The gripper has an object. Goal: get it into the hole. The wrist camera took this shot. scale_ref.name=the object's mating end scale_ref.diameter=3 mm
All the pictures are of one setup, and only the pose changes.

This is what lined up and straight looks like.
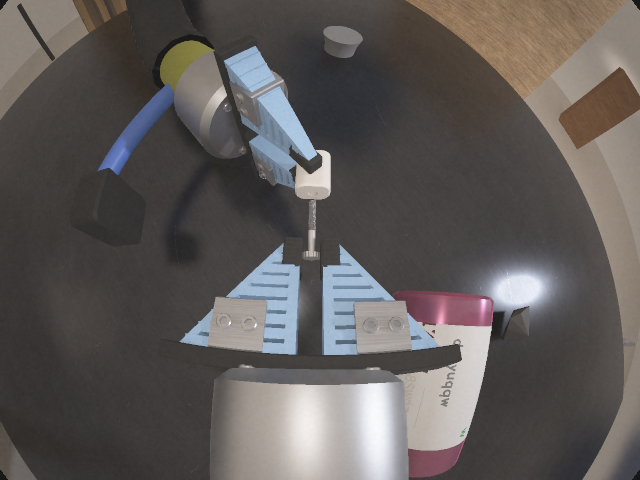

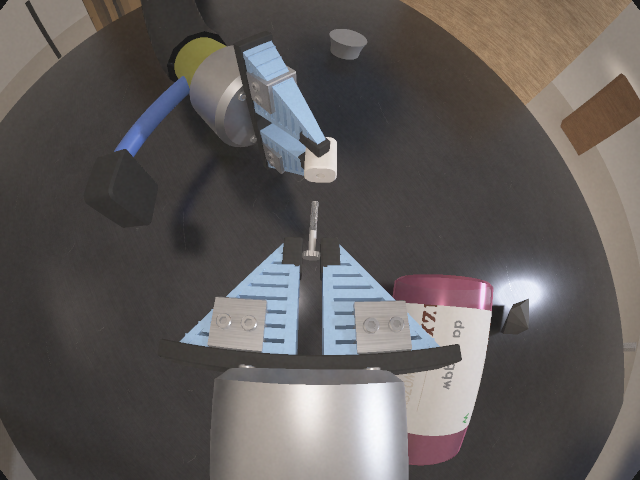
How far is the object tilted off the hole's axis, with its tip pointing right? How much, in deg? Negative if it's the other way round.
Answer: +1
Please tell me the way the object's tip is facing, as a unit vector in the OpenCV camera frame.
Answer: [0.05, -0.94, 0.33]

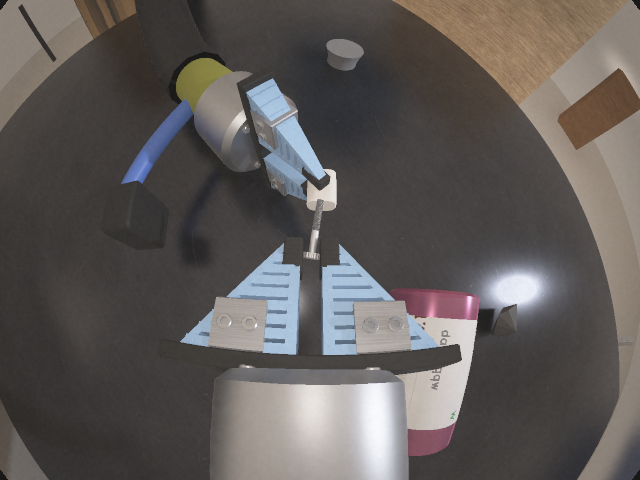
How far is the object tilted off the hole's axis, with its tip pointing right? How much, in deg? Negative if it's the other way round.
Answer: +8
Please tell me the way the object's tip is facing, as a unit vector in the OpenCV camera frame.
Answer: [0.15, -0.97, 0.16]
